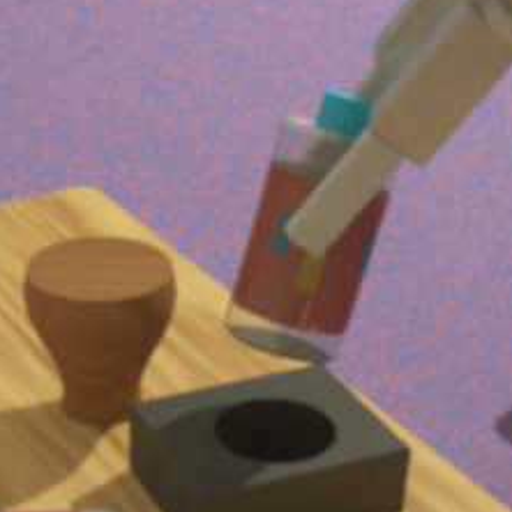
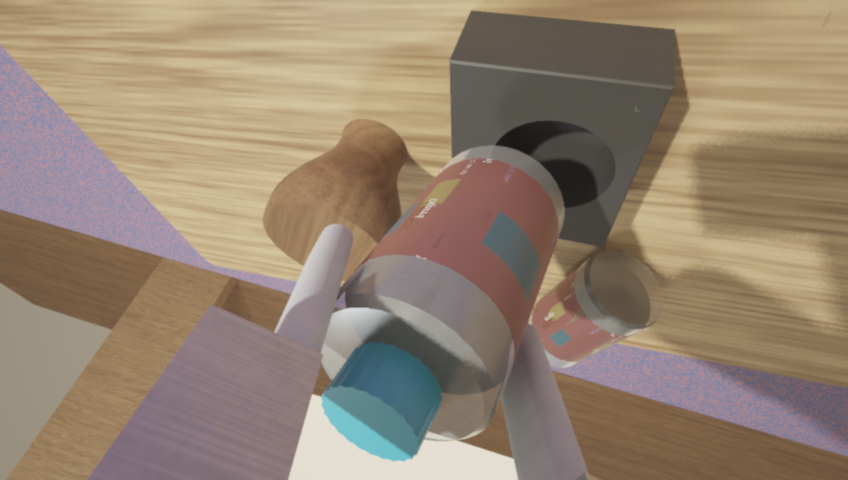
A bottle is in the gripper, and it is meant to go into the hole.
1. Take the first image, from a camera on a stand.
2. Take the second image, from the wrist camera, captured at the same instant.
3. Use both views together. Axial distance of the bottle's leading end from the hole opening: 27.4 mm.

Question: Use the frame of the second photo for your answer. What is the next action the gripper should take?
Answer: Tilt the bottle's tail end 8 degrees right and 19 degrees to the far side, pivoting on its leading end. Shift the bottle 14.8 mm right and 6.6 mm to the far side. Then guide it straight in.
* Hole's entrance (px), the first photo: (275, 429)
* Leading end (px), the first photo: (279, 343)
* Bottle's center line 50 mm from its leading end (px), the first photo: (320, 212)
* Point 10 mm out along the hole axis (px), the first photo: (276, 406)
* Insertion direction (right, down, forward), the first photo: [0.01, 0.81, 0.59]
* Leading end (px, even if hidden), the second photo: (498, 204)
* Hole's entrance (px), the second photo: (550, 168)
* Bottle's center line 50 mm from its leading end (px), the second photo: (443, 297)
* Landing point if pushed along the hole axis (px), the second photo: (513, 148)
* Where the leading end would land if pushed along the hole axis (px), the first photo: (274, 406)
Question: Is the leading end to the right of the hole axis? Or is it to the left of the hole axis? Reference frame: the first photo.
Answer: Left
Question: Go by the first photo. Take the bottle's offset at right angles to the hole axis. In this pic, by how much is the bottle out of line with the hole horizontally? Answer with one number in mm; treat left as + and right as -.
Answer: +0.7 mm
